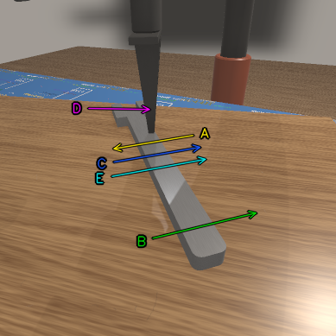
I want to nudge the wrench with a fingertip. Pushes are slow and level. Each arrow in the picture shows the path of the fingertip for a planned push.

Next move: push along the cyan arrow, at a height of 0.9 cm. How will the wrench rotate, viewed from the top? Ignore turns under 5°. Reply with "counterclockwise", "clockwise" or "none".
counterclockwise
